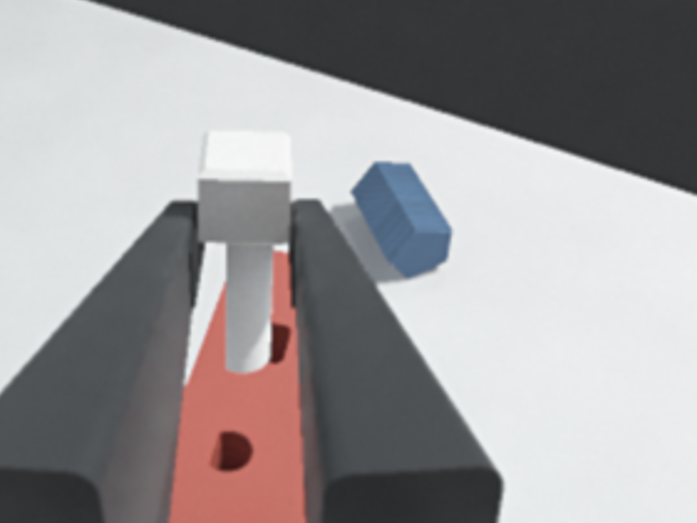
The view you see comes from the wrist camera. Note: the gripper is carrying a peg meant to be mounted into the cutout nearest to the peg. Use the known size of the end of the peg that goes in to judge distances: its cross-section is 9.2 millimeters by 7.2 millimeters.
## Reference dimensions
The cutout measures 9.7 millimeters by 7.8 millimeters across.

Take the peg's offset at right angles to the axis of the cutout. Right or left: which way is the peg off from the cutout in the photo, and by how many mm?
Right, 3.8 mm

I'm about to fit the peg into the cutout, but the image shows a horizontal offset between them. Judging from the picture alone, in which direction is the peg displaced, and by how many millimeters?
Right, 3.8 mm.

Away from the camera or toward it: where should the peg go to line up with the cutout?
Away from it

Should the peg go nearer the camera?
No

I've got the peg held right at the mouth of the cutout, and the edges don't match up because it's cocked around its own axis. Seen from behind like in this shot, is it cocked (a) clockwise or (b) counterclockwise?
b

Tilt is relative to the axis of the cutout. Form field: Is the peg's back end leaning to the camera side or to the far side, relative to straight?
The back end leans 9° to the far side.

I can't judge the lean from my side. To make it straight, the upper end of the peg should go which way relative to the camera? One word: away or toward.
toward

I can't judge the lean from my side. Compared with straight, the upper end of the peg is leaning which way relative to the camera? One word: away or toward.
away

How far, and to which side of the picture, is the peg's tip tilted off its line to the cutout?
3° to the left

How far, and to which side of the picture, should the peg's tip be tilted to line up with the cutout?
3° to the right
